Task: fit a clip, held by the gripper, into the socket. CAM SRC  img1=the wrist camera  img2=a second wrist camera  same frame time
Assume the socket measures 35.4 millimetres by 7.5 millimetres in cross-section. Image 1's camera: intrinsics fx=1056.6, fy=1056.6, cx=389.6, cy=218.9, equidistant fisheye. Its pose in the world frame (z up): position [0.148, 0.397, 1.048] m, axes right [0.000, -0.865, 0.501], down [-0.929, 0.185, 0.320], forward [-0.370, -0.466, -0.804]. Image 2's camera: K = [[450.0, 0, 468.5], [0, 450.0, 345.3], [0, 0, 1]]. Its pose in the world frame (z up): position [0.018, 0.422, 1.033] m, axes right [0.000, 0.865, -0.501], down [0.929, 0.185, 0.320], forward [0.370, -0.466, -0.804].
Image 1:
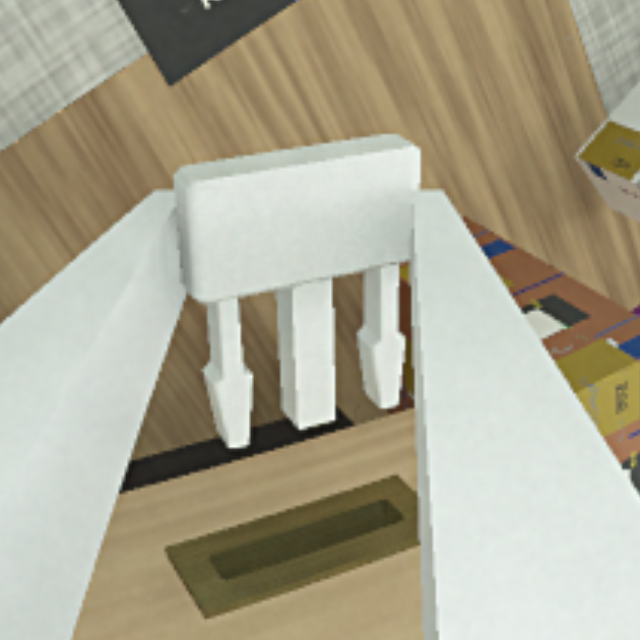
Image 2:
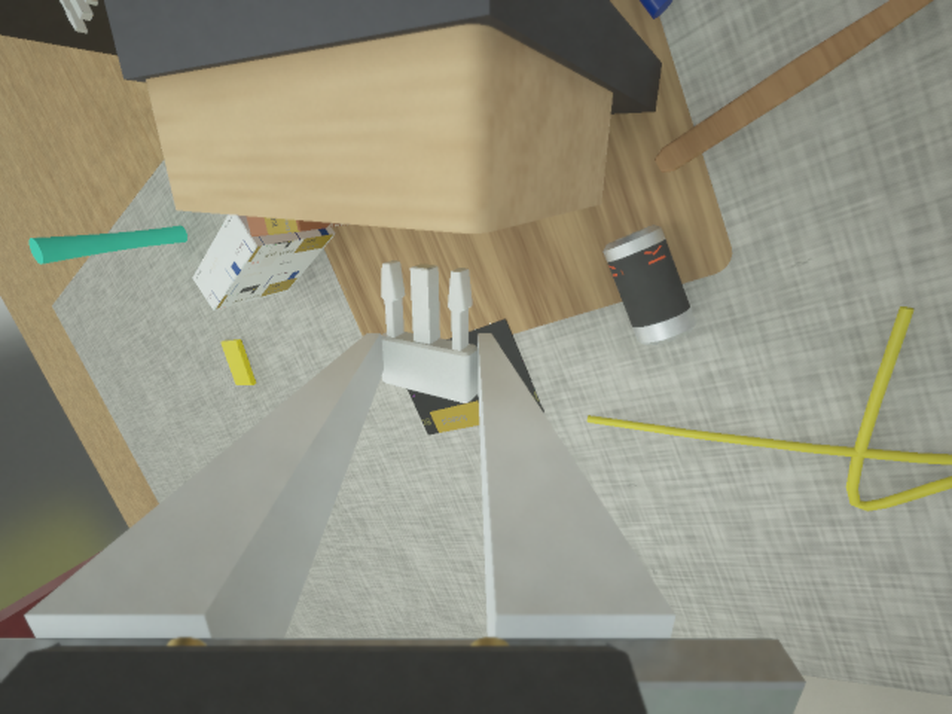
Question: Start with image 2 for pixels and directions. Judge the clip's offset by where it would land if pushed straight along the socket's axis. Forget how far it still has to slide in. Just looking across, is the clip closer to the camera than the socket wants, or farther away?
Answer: farther away
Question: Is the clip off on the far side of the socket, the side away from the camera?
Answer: Yes
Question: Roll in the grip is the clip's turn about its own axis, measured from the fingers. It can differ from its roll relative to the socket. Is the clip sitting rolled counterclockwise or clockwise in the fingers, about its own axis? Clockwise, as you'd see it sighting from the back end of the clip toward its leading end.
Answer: counterclockwise
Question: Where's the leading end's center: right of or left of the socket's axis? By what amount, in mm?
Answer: right, 0.7 mm
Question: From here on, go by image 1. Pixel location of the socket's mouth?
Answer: x=308, y=538
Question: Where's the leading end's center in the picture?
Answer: x=309, y=416
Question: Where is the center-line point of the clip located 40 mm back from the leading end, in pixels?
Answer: x=300, y=198
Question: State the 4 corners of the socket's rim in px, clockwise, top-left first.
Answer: x=206, y=556, x=386, y=497, x=407, y=519, x=223, y=581
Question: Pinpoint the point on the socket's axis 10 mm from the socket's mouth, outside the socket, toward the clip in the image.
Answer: x=306, y=492
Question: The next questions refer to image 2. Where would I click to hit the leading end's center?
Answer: x=424, y=266
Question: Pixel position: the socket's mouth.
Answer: x=419, y=209
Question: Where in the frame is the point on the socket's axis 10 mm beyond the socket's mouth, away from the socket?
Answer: x=421, y=242
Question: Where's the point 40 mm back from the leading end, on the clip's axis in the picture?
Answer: x=428, y=371
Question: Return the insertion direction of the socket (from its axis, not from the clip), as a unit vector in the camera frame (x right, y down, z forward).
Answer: [0.00, -0.93, -0.37]
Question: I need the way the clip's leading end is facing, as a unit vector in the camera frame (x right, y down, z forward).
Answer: [0.00, -0.93, -0.37]
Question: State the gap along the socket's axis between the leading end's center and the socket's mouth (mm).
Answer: 19.3 mm
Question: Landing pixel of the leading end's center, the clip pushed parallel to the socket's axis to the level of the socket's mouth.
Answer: x=422, y=207
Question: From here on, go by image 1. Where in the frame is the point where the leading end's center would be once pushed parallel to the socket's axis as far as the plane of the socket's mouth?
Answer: x=313, y=506
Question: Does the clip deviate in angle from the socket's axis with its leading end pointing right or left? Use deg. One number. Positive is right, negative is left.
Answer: 0
